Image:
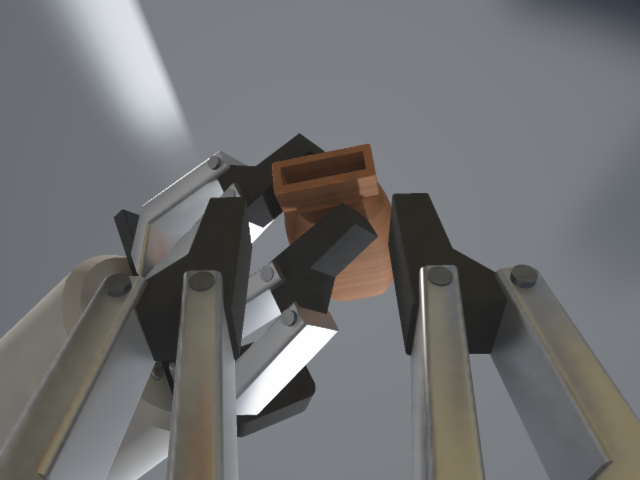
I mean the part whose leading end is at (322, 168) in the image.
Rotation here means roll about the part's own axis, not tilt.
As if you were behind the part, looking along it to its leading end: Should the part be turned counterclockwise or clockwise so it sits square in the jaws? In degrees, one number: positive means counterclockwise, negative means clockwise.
-19
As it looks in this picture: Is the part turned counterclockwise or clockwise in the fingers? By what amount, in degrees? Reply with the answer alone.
Clockwise, 19°
